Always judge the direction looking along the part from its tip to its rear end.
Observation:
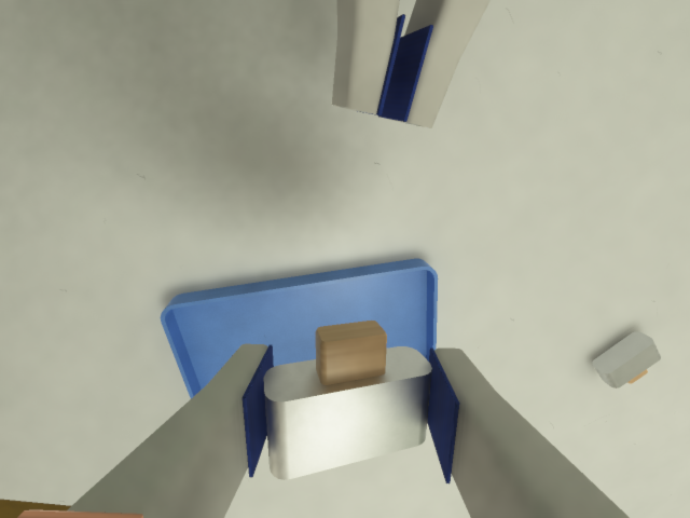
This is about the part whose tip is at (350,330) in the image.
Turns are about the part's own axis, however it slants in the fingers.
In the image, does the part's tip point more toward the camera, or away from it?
Toward
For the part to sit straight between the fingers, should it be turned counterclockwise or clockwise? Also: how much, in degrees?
Clockwise, 17.9°
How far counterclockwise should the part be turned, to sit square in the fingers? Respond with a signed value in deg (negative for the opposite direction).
-17.9
